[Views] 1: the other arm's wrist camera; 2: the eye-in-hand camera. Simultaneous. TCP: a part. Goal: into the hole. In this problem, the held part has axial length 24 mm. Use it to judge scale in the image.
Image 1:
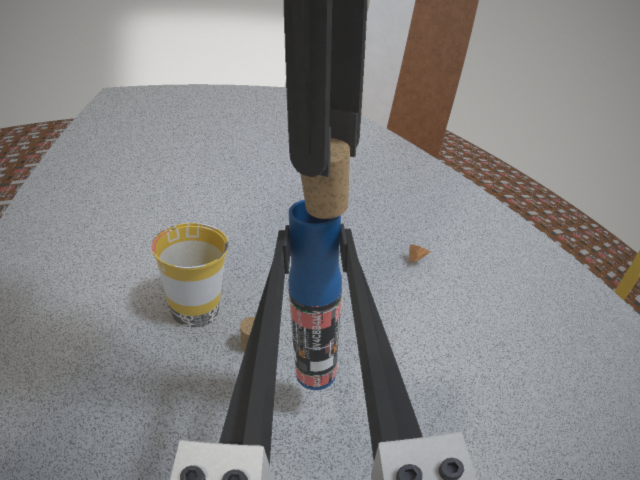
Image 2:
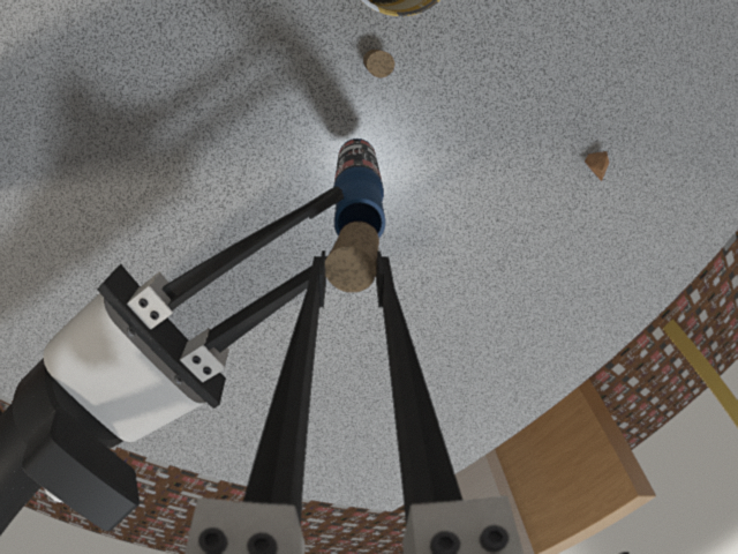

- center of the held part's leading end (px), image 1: x=327, y=205
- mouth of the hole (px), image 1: x=314, y=211
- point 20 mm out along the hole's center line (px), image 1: x=314, y=165
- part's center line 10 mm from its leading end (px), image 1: x=325, y=183
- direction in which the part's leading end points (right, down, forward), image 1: [0.06, 0.73, 0.68]
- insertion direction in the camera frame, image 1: [-0.01, 0.81, 0.59]
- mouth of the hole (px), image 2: x=359, y=223
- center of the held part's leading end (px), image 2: x=359, y=240
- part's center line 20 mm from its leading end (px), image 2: x=351, y=264
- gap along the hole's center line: 5 mm
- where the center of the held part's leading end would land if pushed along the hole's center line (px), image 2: x=358, y=236
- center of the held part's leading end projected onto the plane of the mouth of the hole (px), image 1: x=326, y=215
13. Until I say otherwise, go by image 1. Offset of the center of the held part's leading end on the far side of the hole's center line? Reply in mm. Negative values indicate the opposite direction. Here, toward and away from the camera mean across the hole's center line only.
-3
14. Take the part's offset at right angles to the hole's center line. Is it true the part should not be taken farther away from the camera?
No
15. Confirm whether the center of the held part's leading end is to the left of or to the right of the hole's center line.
right
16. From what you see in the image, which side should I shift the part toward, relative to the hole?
The left
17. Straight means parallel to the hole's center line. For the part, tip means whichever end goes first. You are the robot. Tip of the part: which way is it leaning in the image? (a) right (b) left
a
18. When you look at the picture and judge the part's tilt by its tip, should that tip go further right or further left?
The tip should go further left.
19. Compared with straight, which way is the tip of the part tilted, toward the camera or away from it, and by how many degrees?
Away from the camera, 7°
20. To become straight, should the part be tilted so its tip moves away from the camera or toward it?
It should be tilted so its tip moves toward the camera.
